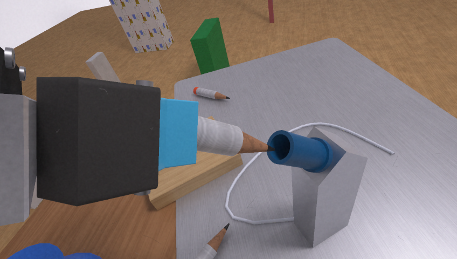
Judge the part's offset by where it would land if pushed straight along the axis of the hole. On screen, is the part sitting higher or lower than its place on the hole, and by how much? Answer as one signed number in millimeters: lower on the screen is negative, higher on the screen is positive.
-2 mm
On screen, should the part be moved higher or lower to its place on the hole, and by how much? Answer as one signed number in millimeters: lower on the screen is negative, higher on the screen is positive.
+2 mm
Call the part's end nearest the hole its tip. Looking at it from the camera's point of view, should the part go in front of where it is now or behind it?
behind
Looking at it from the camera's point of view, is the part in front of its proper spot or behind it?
front
